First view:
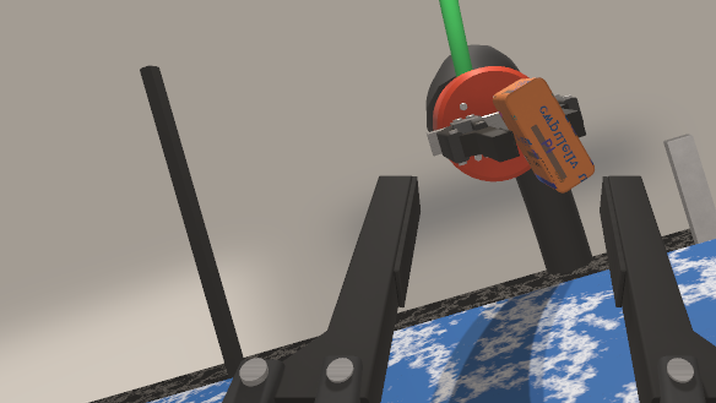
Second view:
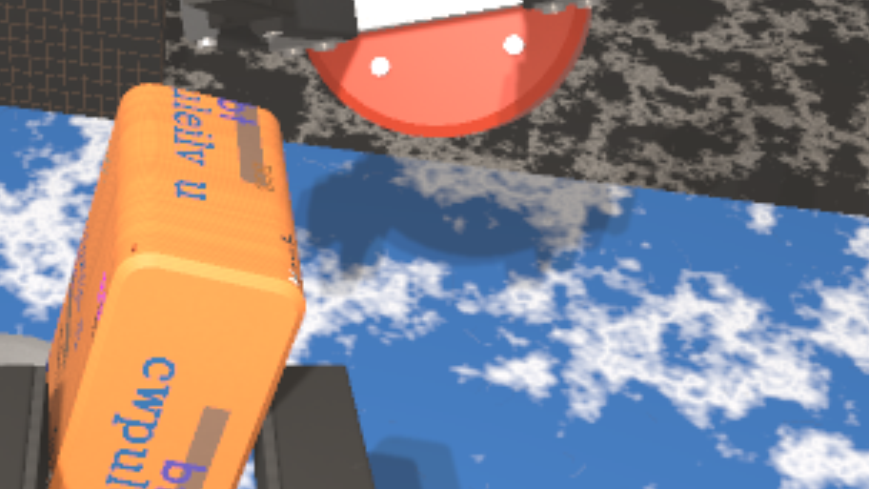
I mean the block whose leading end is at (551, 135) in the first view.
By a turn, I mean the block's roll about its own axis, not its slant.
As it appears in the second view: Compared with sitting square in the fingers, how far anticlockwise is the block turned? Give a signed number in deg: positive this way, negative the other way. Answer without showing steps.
-14.5
